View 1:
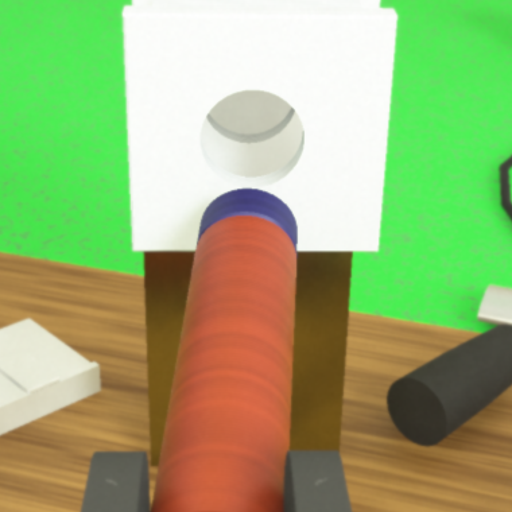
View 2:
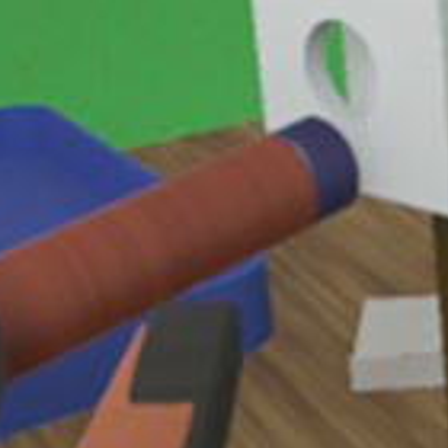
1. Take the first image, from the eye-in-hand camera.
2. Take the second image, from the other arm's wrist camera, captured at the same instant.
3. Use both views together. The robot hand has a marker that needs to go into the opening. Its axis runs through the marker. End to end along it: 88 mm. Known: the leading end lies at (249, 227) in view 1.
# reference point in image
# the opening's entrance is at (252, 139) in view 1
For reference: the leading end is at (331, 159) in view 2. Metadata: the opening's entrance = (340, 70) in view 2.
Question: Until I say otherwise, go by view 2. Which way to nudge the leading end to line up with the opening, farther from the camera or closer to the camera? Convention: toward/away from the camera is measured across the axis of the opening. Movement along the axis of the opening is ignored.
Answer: closer
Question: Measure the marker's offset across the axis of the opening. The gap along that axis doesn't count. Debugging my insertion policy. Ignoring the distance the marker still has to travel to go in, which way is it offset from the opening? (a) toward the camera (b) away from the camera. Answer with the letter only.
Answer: b
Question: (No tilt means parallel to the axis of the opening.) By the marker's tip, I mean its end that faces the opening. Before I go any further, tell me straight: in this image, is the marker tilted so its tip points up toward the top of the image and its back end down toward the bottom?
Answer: Yes
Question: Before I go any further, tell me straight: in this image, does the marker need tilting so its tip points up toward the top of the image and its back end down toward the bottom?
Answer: No
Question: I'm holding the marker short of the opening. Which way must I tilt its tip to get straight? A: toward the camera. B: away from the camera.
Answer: B
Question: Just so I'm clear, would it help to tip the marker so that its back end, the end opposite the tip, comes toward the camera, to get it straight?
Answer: Yes
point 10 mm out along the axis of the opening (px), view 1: (254, 166)
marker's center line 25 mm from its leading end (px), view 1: (238, 325)
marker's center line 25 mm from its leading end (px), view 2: (190, 228)
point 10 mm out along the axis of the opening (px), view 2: (289, 88)
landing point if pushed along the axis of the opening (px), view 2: (346, 153)
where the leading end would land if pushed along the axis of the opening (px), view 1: (248, 218)
